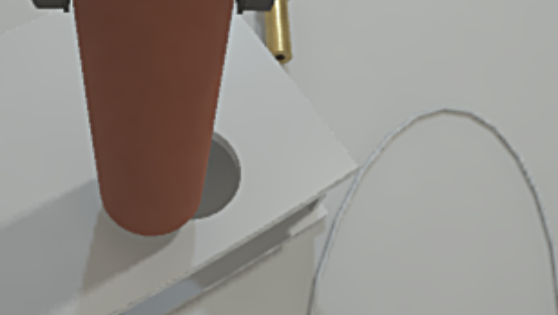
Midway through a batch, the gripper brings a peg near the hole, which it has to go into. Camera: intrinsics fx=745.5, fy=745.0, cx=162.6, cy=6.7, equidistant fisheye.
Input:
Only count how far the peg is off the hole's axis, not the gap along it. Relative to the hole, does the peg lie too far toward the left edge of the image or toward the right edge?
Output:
It lies too far toward the left edge.
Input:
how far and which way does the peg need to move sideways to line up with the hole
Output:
9.5 mm right
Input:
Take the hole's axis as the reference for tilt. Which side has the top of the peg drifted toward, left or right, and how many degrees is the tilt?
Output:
Left, 2°
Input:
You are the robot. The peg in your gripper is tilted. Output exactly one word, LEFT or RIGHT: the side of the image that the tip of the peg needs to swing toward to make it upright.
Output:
LEFT
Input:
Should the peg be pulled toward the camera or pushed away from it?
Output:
pushed
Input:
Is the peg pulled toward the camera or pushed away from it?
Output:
pulled
